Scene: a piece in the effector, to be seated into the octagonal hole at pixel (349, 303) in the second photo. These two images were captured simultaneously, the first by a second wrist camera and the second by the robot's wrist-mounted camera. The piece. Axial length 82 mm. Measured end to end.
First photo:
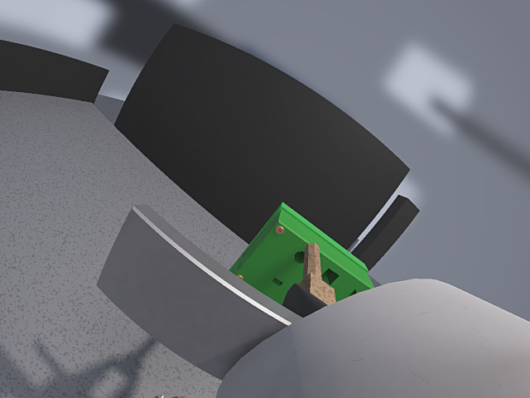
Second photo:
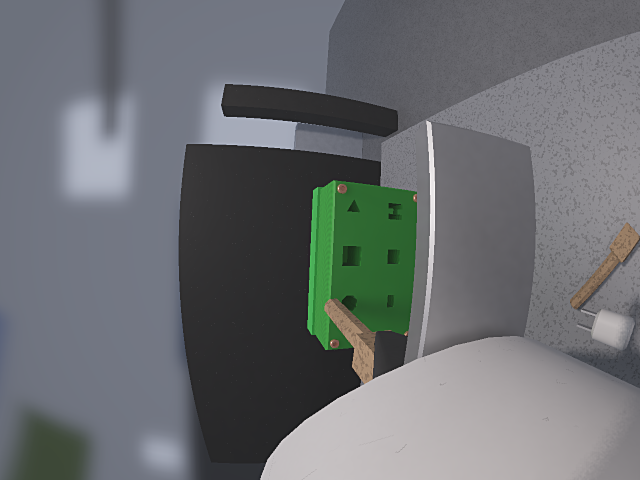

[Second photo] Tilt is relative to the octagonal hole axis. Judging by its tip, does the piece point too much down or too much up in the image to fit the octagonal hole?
up

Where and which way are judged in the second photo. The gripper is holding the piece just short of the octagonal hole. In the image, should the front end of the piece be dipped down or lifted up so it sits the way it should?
down

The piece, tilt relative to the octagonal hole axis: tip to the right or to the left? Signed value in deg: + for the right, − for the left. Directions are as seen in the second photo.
0
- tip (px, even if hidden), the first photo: (312, 248)
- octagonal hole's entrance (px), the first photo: (300, 257)
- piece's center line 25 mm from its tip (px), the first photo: (312, 263)
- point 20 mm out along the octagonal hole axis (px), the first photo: (300, 270)
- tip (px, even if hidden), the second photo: (332, 306)
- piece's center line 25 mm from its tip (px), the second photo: (345, 321)
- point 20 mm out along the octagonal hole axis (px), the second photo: (361, 311)
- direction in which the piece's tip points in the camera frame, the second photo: [-0.25, -0.08, 0.97]
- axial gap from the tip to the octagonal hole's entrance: 6.1 mm
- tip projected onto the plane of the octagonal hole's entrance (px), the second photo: (329, 303)
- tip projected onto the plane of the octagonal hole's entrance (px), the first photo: (311, 245)
